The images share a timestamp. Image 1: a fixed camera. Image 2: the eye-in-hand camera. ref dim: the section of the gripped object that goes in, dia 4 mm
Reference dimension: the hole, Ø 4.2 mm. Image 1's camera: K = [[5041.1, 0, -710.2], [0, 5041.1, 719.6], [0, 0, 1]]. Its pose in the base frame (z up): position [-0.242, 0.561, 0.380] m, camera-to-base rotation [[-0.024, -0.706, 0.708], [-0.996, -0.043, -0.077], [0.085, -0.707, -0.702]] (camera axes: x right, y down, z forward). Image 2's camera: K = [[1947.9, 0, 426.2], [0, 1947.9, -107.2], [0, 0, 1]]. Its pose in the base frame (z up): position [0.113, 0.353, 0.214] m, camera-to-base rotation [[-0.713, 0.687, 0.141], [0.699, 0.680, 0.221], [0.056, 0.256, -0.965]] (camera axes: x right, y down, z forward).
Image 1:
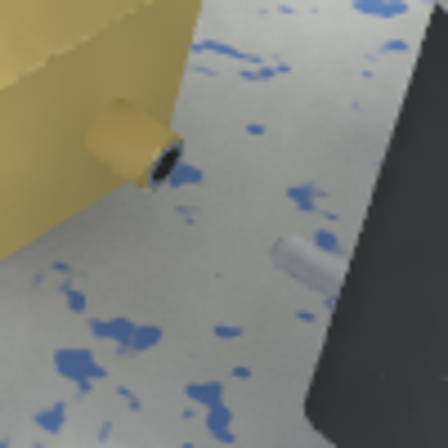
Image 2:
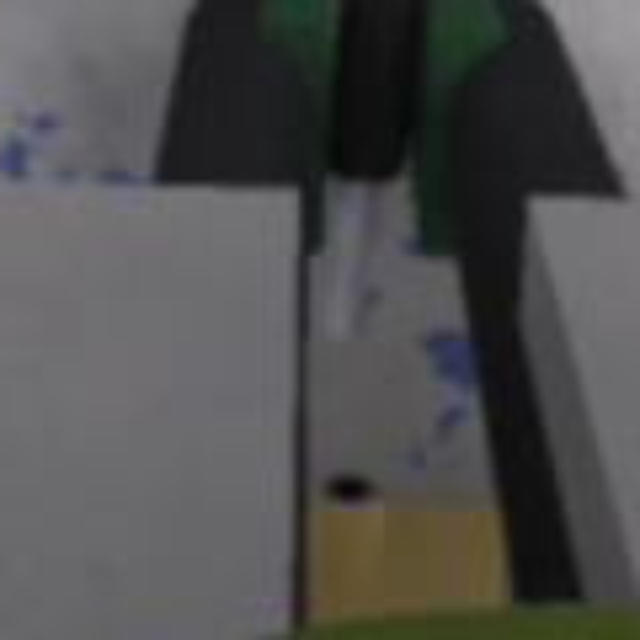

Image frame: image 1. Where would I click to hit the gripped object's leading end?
[279, 247]

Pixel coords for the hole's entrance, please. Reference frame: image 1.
[165, 165]

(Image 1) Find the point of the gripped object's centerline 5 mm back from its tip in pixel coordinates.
[315, 268]

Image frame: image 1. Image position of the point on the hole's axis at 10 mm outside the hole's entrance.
[237, 211]

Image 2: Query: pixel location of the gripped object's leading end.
[343, 332]

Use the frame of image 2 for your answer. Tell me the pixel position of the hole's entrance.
[348, 489]

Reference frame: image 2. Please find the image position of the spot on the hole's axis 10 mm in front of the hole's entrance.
[353, 395]

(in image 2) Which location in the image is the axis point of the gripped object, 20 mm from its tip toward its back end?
[365, 144]

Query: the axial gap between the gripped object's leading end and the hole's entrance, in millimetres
15.4

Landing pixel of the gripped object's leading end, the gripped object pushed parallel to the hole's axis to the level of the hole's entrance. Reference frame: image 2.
[336, 477]

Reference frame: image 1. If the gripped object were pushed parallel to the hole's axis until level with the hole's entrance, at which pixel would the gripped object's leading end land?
[168, 175]

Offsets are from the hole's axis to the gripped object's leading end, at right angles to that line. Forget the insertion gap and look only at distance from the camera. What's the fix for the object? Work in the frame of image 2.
Move it toward the camera.

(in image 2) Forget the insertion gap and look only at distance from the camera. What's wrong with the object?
Too far from the camera.

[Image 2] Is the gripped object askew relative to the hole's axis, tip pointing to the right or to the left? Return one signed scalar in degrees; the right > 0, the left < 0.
-3.4

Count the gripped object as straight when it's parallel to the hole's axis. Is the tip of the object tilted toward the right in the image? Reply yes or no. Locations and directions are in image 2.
no

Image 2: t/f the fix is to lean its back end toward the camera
false

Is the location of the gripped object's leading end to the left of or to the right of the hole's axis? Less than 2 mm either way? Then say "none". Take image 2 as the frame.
none

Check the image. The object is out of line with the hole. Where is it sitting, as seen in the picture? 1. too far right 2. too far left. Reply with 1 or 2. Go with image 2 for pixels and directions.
2
